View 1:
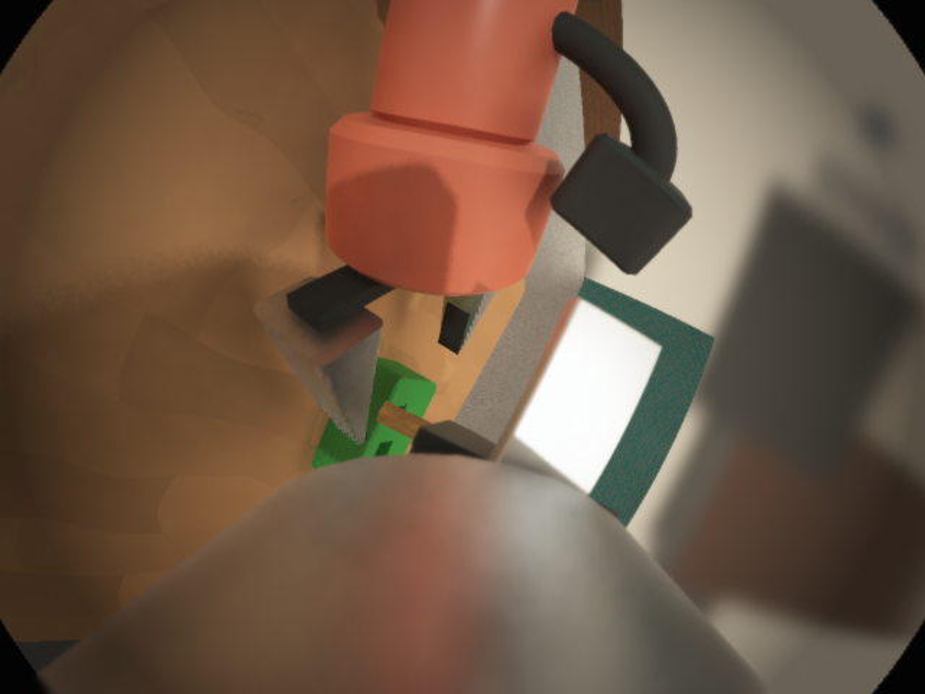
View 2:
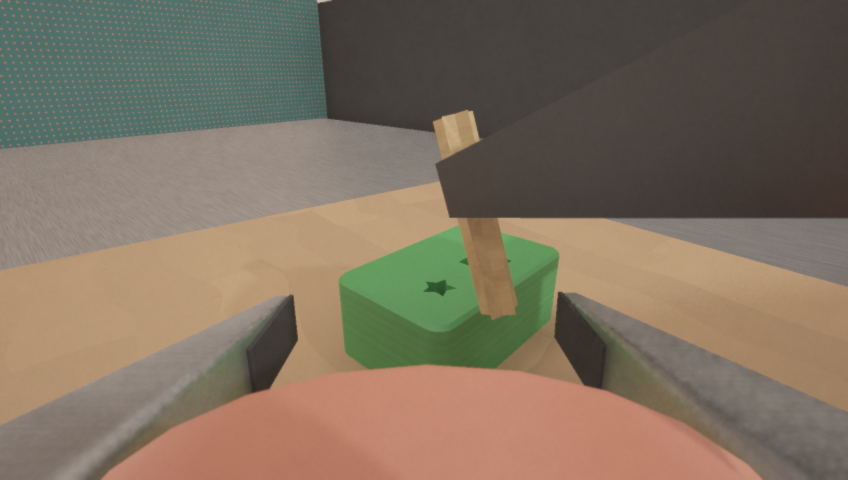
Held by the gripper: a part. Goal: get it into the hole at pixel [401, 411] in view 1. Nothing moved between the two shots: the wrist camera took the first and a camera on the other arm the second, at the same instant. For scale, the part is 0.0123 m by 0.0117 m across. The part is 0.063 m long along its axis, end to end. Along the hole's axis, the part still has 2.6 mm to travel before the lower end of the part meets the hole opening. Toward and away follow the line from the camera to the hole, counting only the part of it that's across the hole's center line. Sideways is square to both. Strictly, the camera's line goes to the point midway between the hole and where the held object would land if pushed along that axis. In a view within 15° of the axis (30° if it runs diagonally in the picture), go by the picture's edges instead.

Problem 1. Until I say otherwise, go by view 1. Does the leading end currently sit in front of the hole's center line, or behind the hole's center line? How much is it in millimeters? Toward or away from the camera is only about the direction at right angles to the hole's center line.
28 mm in front
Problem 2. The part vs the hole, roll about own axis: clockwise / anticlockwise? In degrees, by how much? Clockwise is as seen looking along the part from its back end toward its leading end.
27° anticlockwise
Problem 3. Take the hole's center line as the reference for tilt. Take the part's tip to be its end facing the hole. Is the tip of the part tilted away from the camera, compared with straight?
No
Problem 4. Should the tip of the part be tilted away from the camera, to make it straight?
Yes
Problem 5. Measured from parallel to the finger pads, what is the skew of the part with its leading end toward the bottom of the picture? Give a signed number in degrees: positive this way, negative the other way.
2
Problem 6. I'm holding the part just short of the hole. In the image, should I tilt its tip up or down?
Up
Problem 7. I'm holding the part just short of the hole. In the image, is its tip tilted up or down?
Down
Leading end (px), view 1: (381, 410)
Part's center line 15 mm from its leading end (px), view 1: (406, 423)
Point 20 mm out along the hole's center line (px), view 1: (427, 427)
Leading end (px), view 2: (500, 311)
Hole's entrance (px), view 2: (438, 287)
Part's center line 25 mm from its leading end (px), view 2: (482, 237)
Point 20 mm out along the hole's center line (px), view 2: (439, 237)
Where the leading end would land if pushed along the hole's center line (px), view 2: (500, 318)
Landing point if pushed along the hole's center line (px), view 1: (378, 408)
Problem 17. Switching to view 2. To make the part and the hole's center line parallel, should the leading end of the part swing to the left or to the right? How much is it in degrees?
16° left
